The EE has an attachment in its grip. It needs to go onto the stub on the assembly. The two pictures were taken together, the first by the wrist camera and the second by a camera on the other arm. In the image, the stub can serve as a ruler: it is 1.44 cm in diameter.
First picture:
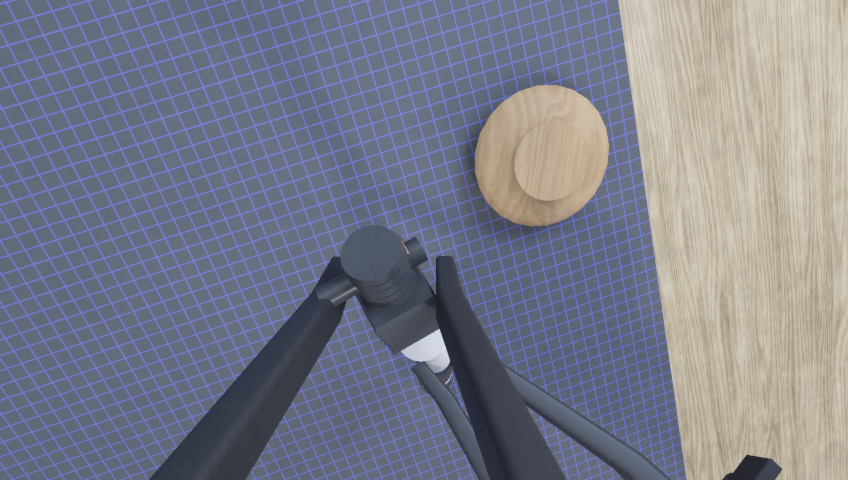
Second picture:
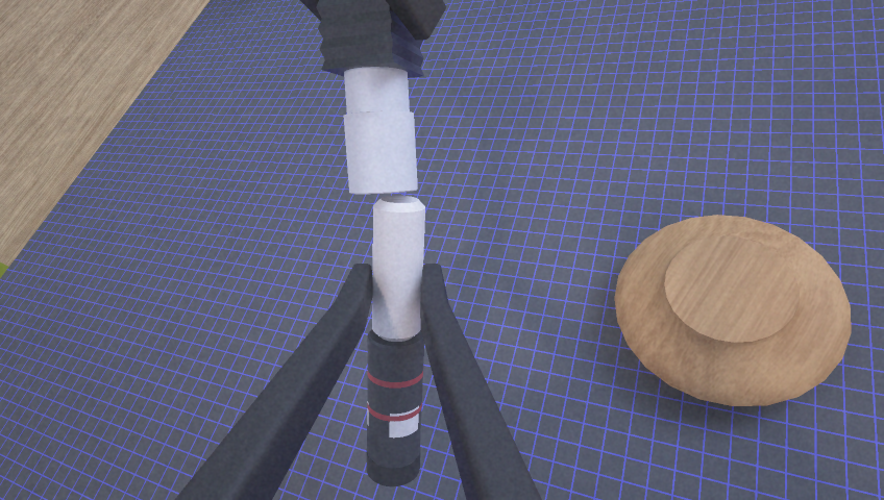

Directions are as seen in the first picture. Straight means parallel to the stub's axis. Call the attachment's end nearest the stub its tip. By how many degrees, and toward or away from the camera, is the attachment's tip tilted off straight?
2 degrees, toward the camera.

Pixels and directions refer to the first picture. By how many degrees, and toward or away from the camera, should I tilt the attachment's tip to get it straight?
2 degrees, away from the camera.

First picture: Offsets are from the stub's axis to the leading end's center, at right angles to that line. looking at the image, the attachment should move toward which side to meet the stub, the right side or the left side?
the right side

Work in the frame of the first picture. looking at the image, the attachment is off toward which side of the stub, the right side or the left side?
the left side

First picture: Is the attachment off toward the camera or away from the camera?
toward the camera

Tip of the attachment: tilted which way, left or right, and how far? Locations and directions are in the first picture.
9° to the right

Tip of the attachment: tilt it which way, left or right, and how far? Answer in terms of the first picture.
9° to the left
